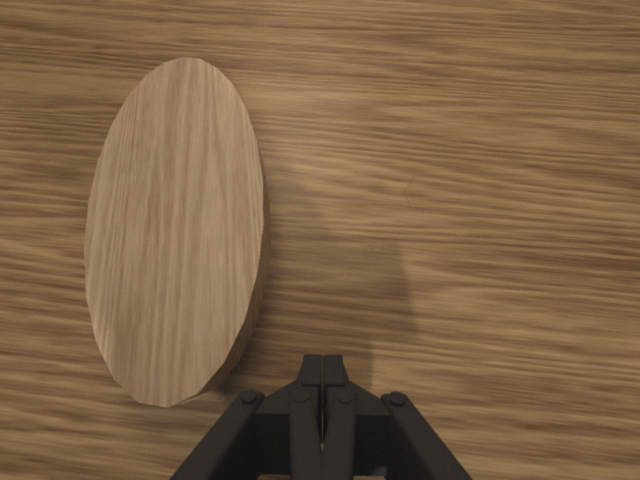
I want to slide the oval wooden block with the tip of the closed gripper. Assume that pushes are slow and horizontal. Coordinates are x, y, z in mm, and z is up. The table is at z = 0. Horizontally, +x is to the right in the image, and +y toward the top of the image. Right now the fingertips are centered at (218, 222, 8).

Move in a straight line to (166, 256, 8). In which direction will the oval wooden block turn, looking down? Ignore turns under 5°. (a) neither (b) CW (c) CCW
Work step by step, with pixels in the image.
The push goes from (322, 383) to (198, 294).
In the image, it goes mostly left.
The center of mass is at (186, 201).
The push's line passes below the center of mass.
Pushing left, below the center of mass, turns it clockwise.
Answer: b

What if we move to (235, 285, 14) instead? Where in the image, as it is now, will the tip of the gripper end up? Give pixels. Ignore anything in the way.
(362, 222)
